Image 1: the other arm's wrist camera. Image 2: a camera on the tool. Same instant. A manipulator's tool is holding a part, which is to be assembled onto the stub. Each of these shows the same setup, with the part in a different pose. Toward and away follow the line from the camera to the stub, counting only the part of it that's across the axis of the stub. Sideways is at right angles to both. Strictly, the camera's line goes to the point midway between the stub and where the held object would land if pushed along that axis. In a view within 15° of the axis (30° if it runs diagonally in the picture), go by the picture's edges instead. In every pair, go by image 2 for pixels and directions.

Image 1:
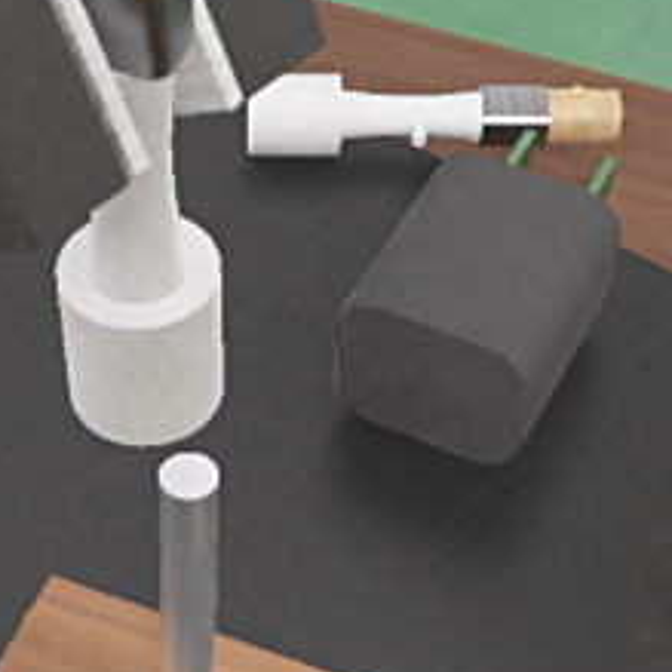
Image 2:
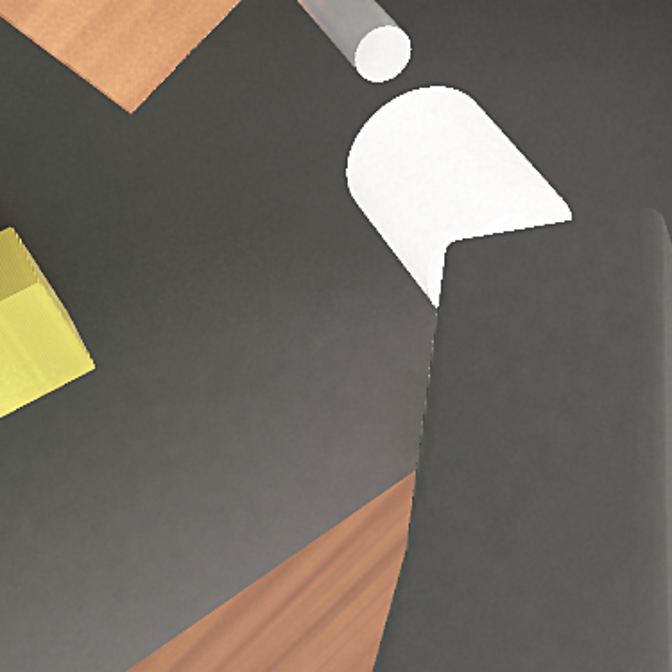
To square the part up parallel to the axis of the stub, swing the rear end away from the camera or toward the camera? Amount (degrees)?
toward, 3 degrees

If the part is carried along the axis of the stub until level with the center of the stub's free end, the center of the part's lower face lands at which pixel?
(362, 89)

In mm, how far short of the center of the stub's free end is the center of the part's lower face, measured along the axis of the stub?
10.4 mm

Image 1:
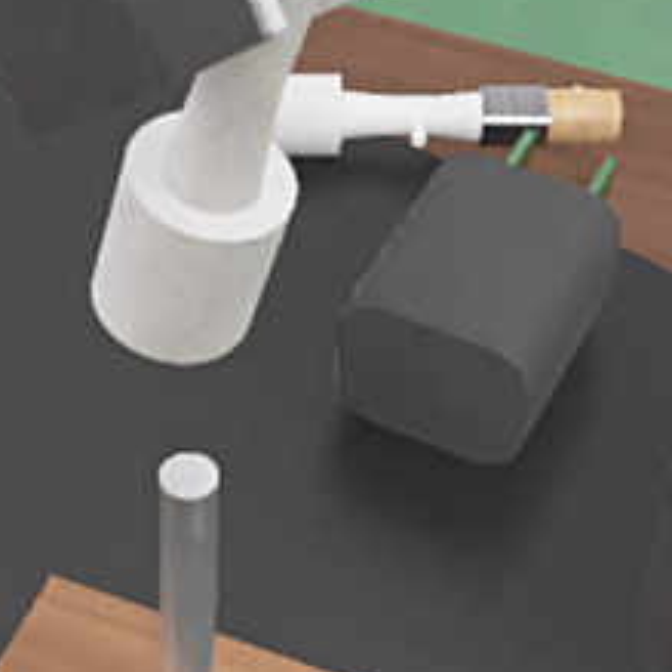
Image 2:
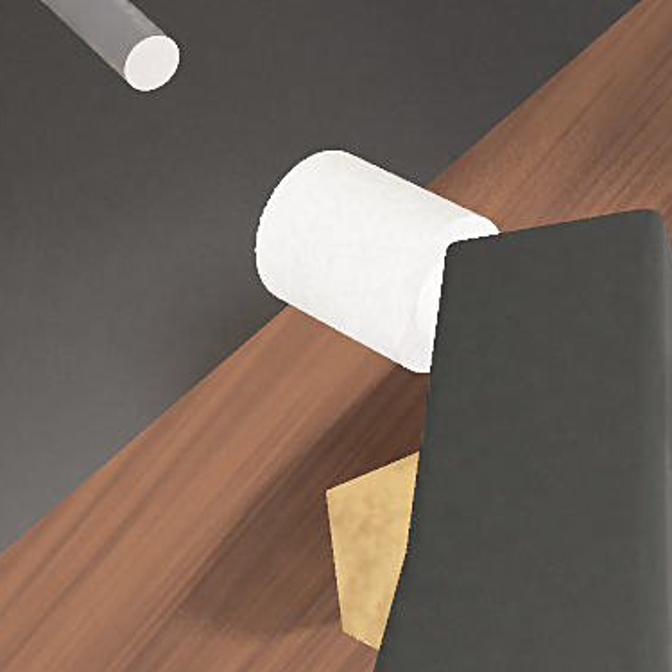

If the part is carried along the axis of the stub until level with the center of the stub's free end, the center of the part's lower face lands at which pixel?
(157, 79)

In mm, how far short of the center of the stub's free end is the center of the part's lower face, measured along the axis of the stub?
21.8 mm

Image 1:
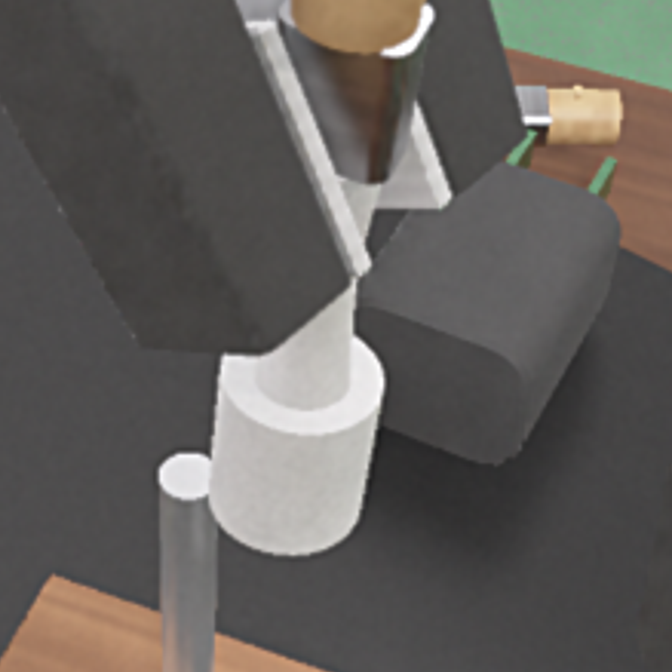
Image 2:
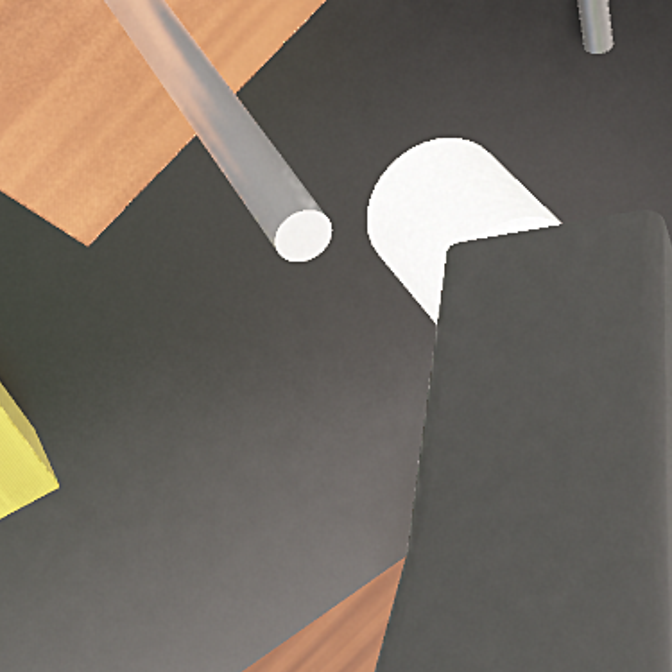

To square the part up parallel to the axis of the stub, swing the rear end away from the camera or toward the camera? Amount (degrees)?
away, 4 degrees

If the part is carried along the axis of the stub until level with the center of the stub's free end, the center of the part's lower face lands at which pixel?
(408, 173)

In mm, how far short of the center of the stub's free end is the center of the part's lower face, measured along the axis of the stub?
5.2 mm

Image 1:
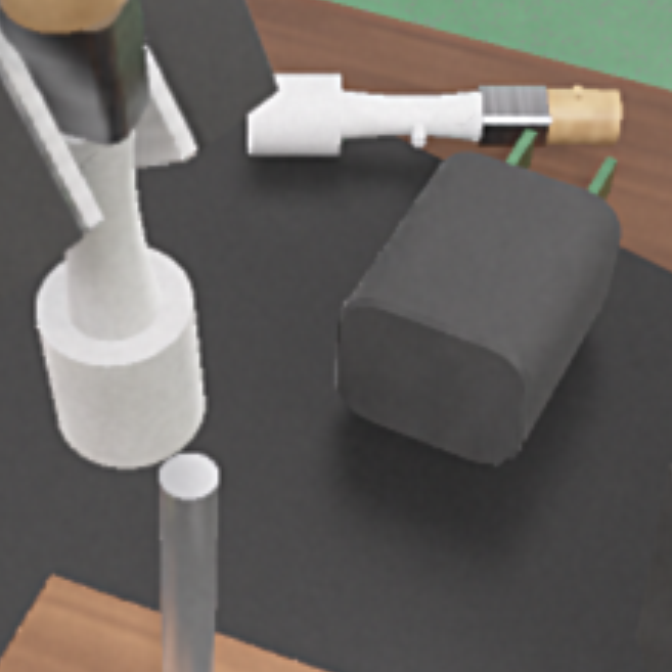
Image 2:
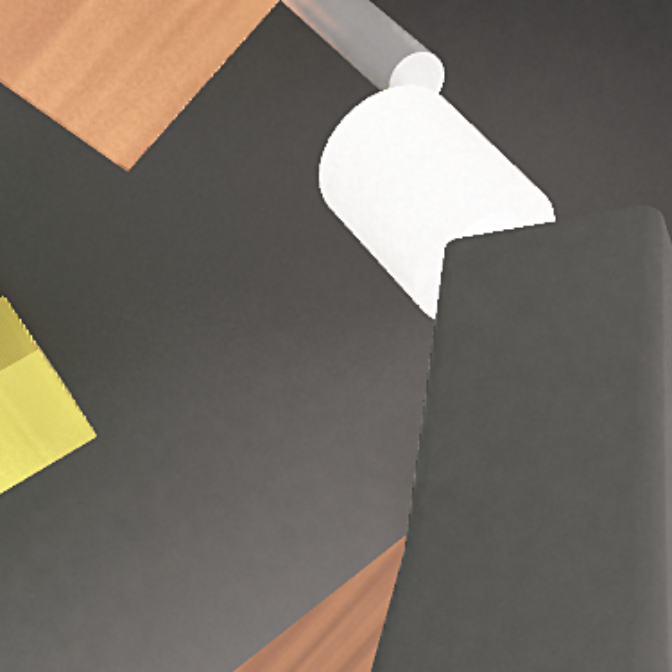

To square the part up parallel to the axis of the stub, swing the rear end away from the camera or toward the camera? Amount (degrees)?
toward, 7 degrees

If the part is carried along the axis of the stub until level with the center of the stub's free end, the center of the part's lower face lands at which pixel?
(359, 127)

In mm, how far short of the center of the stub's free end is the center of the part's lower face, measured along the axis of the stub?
4.6 mm

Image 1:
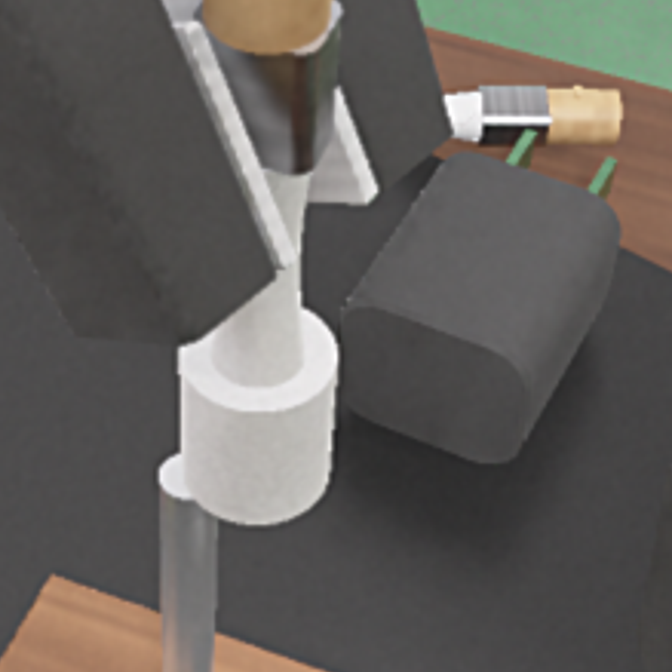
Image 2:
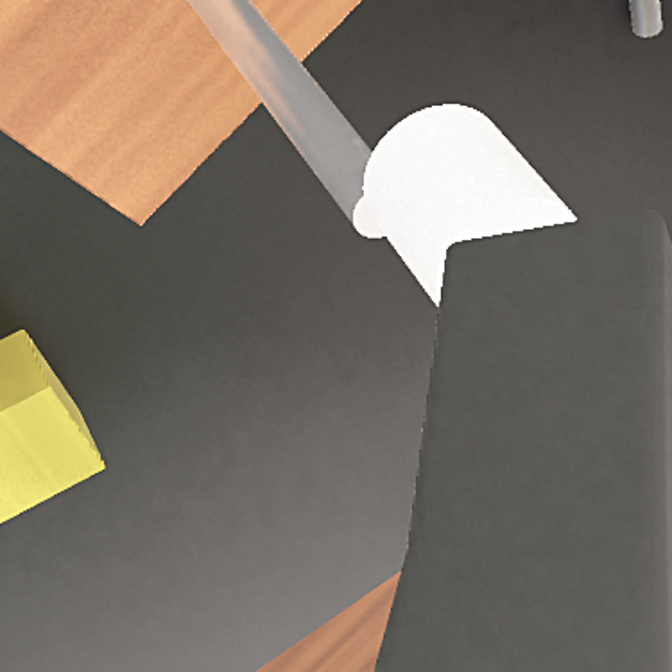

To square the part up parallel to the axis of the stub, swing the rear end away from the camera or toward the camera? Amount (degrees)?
0 degrees

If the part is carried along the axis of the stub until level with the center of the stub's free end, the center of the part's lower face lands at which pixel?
(421, 157)

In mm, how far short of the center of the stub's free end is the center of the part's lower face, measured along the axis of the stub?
2.2 mm
